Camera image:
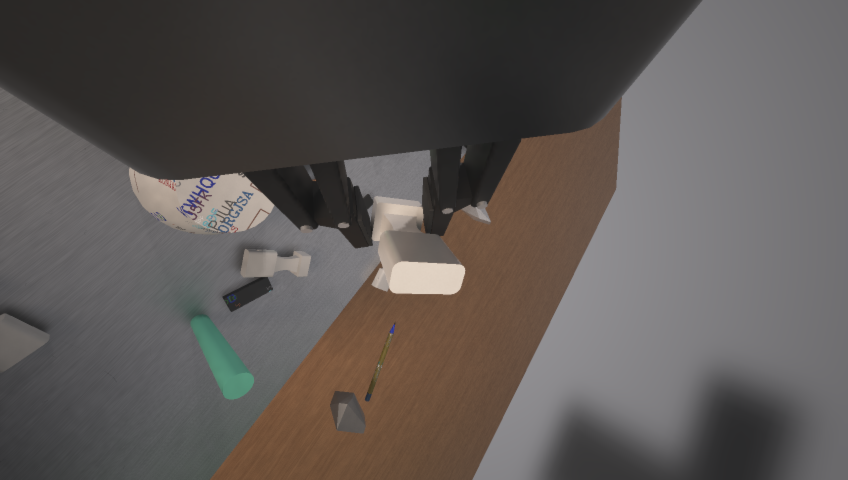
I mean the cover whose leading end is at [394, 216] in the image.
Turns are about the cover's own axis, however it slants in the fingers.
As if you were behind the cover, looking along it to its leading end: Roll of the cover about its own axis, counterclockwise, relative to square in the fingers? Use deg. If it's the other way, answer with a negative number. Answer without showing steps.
-18
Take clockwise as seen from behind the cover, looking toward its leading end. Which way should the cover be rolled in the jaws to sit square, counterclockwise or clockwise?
Counterclockwise
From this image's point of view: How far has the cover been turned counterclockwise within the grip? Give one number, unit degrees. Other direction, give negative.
-18
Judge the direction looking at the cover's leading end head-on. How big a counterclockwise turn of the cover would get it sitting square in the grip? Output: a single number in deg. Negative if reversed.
-18
